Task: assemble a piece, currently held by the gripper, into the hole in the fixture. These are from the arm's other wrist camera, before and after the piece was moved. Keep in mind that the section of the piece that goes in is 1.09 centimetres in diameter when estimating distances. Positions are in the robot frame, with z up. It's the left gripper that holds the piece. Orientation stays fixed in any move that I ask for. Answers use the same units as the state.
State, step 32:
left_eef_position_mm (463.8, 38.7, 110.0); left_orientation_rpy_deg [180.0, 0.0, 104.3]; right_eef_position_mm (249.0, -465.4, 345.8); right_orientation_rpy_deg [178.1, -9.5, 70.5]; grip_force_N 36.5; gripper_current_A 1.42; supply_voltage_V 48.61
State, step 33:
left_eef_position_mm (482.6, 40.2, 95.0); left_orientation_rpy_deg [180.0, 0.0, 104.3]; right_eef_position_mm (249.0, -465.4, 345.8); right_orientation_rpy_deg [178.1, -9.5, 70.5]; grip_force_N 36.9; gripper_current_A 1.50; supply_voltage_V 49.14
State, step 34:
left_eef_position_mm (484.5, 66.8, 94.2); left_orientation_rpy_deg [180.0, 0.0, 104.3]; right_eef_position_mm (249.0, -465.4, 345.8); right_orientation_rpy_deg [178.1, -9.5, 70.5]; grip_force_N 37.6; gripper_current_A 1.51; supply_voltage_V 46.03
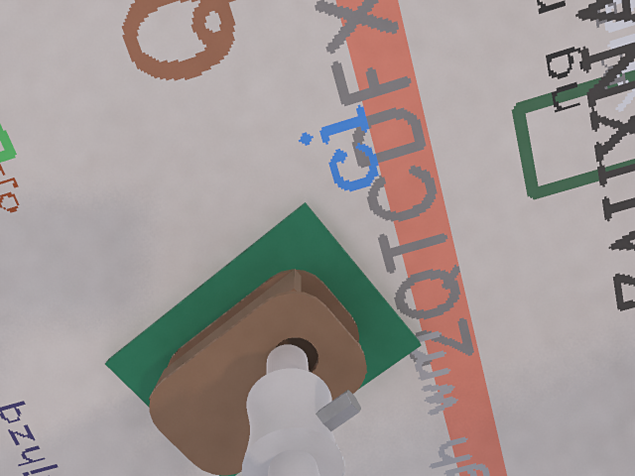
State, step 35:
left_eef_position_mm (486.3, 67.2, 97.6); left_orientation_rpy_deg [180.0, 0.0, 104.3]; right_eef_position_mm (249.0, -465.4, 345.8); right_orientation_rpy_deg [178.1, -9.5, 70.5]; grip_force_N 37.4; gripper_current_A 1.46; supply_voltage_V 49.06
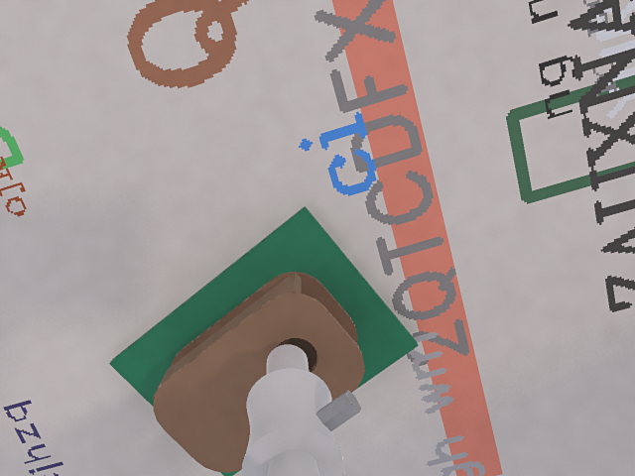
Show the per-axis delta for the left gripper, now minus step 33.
(3.7, 27.0, 2.6)
